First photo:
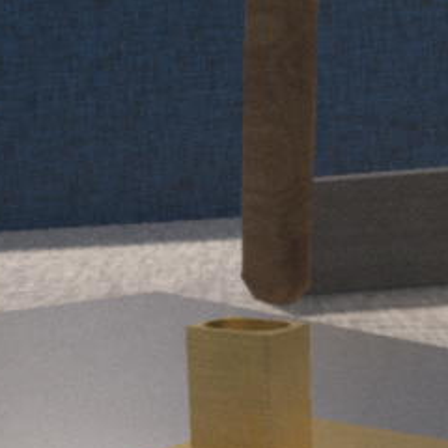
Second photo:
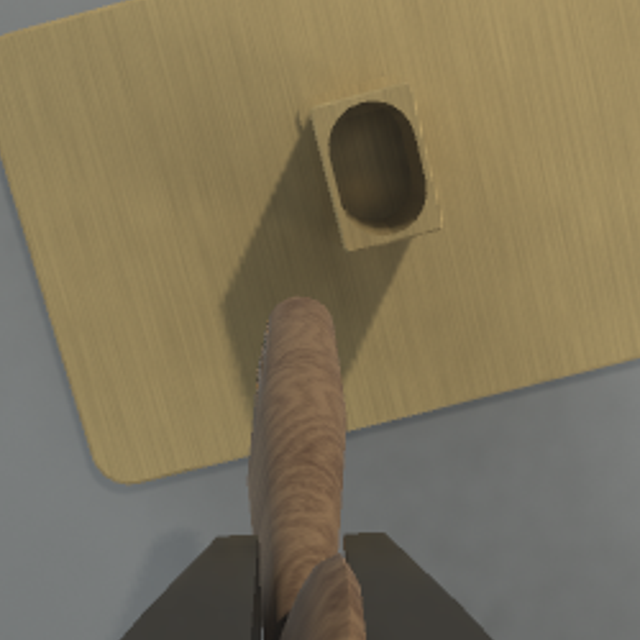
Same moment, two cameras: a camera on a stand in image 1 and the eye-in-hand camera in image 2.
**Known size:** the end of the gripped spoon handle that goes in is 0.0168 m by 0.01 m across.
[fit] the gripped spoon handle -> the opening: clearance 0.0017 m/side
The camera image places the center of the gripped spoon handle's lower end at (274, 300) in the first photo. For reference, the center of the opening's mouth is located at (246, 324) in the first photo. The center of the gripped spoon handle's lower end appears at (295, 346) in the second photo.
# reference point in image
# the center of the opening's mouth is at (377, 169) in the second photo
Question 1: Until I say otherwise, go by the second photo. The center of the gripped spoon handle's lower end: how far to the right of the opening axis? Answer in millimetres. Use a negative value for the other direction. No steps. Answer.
-12.5
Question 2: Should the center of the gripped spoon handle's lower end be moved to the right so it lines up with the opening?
Yes
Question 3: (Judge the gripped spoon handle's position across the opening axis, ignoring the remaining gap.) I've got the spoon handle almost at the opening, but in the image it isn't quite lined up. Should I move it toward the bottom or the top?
top
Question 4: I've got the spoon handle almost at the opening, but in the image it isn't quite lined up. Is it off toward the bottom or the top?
bottom
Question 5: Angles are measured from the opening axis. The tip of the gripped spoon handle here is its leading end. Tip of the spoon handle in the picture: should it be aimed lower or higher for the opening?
lower
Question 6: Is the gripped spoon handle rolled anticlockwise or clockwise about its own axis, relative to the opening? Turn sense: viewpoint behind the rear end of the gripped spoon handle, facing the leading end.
Clockwise
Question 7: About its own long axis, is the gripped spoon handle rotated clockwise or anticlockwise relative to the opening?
Clockwise
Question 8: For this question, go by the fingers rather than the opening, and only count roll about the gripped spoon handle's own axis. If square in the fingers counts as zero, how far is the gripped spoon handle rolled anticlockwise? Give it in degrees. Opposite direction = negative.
-13
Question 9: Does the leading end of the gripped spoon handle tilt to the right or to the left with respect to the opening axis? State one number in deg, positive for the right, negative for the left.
-1
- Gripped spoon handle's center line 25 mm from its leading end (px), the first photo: (277, 171)
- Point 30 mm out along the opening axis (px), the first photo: (241, 189)
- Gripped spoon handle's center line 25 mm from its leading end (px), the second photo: (295, 385)
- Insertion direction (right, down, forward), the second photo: [0.00, -0.26, 0.96]
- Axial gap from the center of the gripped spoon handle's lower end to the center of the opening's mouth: 9.6 mm
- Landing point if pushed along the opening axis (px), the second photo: (296, 337)
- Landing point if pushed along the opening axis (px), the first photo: (276, 348)
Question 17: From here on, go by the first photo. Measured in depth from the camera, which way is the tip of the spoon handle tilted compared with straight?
Away from the camera
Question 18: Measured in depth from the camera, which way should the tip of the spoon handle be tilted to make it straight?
Toward the camera
